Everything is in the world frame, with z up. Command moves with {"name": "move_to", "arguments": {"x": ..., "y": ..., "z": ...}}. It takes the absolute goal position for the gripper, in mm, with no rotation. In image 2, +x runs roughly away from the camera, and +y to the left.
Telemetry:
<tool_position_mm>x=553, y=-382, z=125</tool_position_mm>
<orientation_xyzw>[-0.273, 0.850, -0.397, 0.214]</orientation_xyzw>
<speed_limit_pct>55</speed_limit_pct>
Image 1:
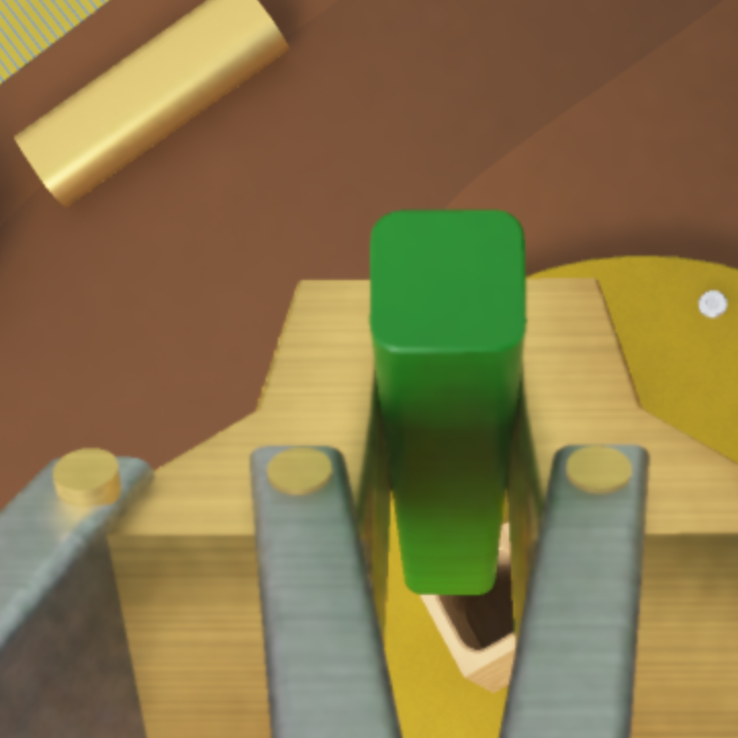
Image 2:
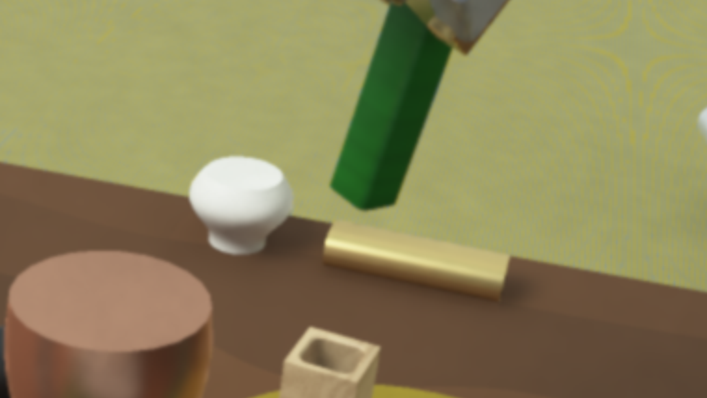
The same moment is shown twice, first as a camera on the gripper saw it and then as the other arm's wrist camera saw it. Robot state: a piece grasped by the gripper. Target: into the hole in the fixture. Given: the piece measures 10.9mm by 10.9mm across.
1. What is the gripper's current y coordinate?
-382 mm
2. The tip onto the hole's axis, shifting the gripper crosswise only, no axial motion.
{"name": "move_to", "arguments": {"x": 552, "y": -381, "z": 125}}
